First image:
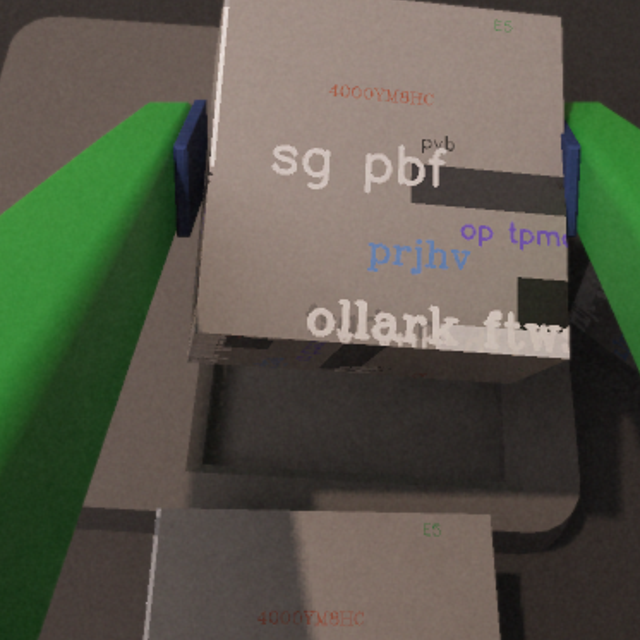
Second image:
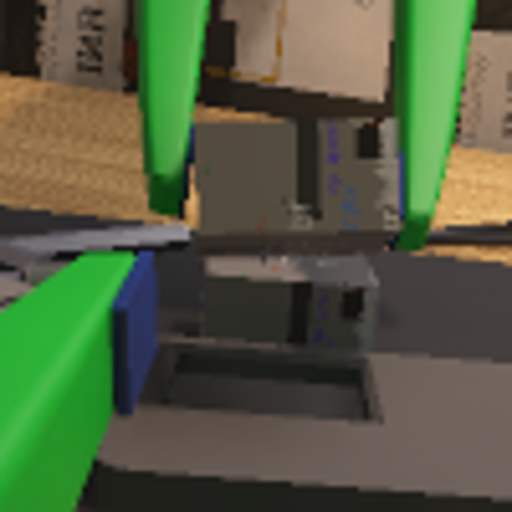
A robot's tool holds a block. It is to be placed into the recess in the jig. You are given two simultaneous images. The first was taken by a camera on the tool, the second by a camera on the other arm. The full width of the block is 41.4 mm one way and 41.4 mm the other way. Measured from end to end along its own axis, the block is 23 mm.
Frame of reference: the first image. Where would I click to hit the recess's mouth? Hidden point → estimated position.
(359, 329)
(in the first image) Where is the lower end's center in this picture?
(358, 213)
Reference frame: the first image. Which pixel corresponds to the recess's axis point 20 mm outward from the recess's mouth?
(369, 258)
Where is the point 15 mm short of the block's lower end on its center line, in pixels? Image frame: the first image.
(378, 182)
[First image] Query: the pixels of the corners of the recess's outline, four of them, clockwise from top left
(232, 202), (494, 219), (508, 476), (201, 458)
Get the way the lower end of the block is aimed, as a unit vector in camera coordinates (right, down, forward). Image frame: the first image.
[-0.16, 0.36, 0.92]
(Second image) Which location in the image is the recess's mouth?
(270, 380)
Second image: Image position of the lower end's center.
(293, 245)
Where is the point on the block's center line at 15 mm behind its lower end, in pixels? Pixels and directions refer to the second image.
(291, 176)
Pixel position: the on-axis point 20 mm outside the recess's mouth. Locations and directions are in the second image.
(278, 292)
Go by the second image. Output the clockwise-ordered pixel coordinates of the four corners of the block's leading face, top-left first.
(196, 234), (400, 230), (378, 254), (198, 258)
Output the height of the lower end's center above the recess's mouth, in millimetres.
30.7
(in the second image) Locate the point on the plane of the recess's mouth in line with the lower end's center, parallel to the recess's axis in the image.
(280, 381)
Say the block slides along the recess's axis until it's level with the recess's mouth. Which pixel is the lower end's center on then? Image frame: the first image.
(345, 327)
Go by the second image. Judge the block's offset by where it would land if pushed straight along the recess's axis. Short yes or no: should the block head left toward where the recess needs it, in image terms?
Yes
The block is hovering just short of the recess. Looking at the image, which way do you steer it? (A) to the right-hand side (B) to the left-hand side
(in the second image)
B
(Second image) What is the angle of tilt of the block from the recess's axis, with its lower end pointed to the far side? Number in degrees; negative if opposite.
-19
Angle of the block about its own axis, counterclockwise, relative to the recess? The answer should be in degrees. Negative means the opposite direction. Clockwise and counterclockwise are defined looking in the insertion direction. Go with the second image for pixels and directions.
2
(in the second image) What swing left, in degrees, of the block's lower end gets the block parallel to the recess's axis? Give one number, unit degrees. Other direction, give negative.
7
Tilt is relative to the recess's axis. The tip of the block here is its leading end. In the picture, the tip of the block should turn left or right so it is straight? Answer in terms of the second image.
left
